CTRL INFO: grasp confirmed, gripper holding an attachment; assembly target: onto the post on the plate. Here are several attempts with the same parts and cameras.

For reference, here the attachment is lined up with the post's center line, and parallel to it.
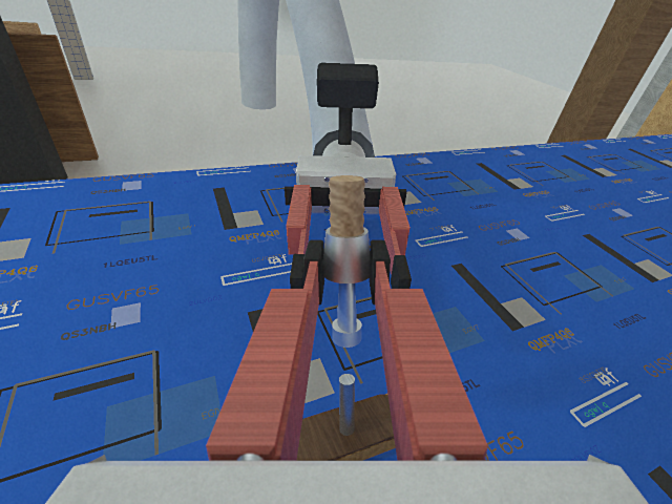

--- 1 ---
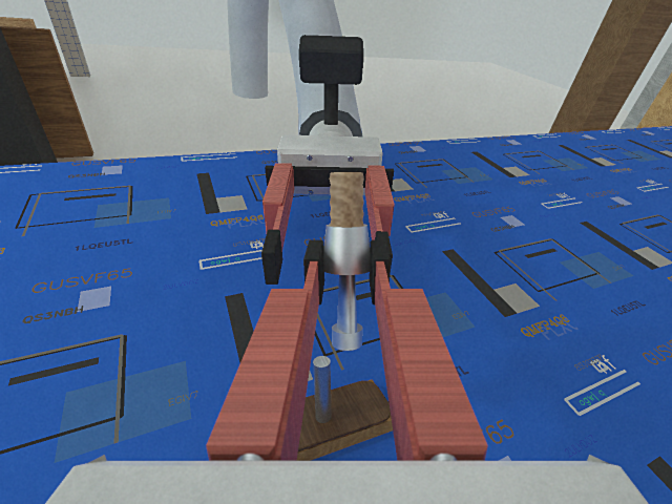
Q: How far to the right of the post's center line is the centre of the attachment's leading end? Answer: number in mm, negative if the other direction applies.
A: 14
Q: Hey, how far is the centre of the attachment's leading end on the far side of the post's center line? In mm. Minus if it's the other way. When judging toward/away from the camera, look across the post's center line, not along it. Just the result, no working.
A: -1
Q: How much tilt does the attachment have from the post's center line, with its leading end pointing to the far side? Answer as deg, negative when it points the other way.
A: -11.7

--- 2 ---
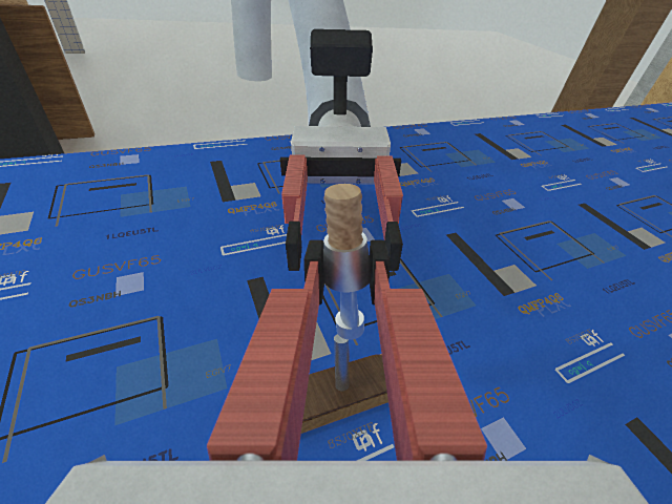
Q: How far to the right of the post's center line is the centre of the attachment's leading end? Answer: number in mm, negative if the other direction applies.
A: 5
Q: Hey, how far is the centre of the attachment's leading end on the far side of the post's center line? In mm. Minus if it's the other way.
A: -8
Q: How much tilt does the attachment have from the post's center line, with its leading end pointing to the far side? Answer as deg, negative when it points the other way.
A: 10.0

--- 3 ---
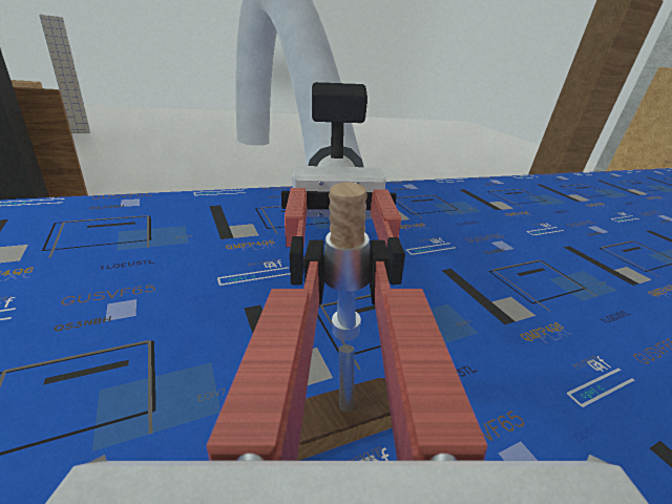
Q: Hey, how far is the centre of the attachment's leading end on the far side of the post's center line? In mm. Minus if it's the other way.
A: -1
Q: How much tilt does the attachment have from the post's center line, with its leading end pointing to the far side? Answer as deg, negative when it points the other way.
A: 20.3

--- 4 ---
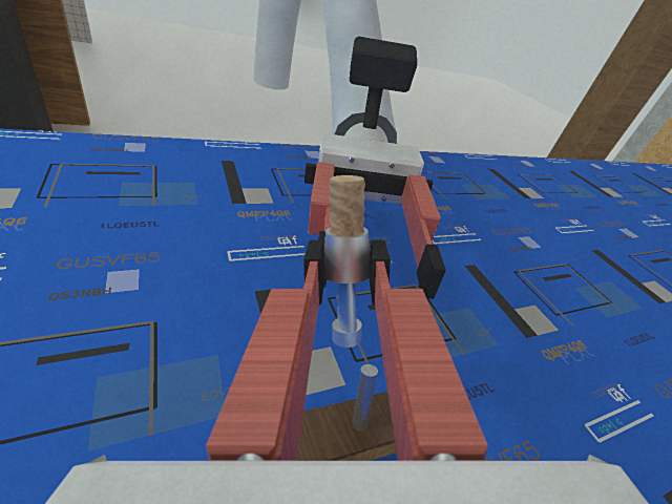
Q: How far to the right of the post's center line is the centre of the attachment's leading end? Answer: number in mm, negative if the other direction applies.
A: -14
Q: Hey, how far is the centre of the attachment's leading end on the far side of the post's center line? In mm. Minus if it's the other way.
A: 9

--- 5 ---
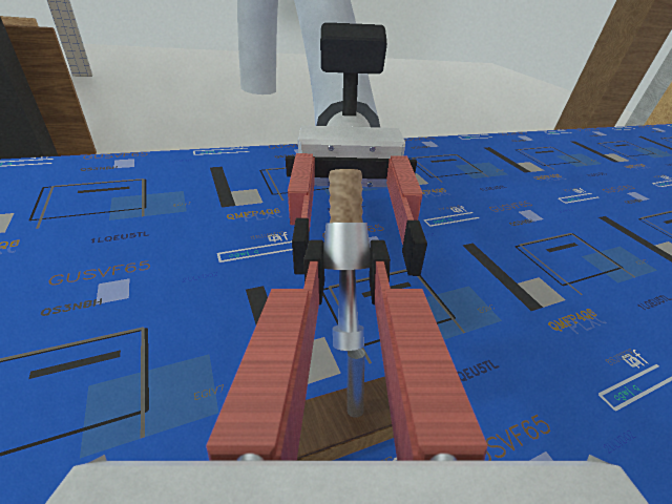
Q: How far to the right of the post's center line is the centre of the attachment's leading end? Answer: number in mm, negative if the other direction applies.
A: -4
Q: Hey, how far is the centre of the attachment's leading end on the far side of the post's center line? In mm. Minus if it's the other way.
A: -1
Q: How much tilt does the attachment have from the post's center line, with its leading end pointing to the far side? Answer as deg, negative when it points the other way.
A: -18.3

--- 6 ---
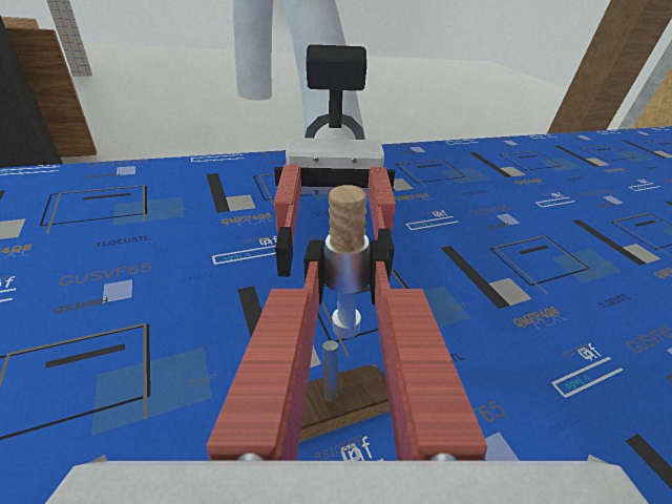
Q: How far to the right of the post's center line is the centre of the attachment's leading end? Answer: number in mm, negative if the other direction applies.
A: 10
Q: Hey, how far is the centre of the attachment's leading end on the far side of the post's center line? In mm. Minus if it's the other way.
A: 0
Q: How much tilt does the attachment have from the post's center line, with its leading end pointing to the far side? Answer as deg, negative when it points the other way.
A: 15.6

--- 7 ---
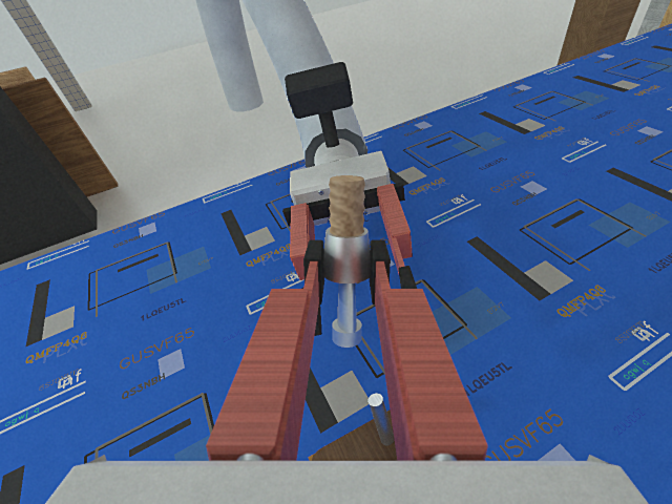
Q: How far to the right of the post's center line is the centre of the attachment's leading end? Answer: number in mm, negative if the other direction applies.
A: -5
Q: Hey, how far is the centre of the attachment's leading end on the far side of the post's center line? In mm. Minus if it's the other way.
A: 2
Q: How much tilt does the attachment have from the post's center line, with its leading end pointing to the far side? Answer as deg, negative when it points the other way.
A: -3.6
